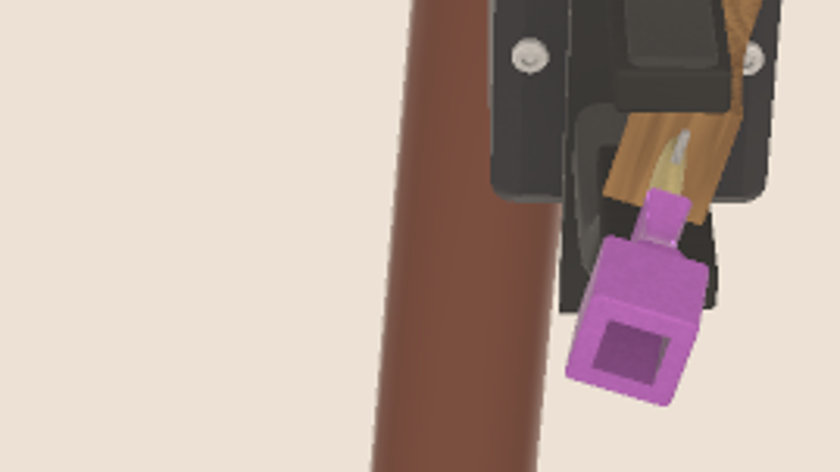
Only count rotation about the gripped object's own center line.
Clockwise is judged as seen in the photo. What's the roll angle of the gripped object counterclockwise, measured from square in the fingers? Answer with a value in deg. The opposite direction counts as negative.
-14
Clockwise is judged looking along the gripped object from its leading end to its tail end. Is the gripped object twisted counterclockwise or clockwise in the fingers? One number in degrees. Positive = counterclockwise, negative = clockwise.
-14
